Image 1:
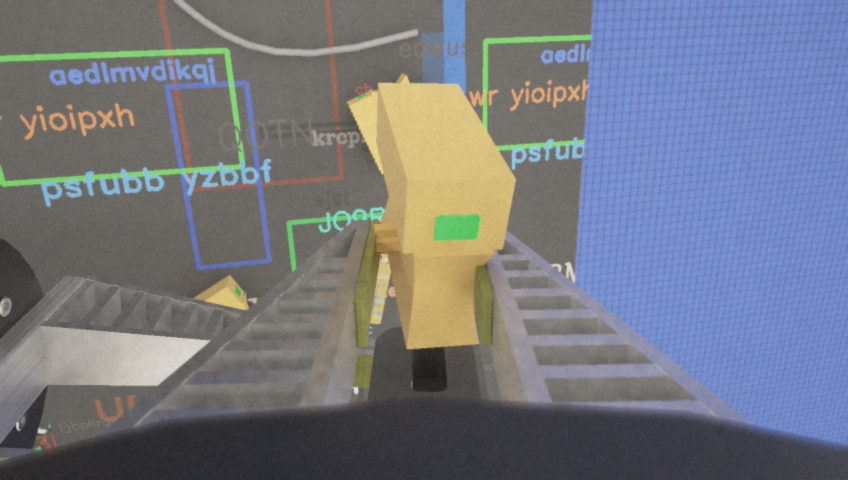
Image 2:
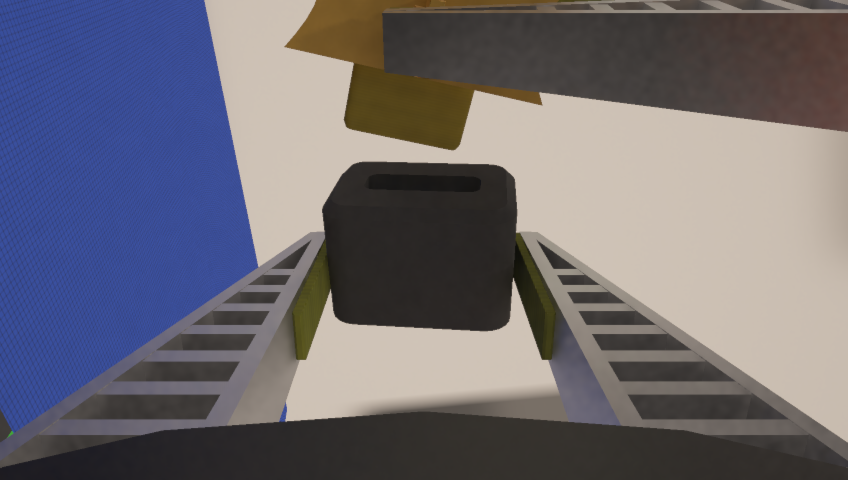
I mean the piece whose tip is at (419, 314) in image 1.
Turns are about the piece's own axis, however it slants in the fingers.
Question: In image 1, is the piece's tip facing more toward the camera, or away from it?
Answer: Away
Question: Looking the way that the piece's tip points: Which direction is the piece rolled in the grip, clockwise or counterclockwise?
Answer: Counterclockwise
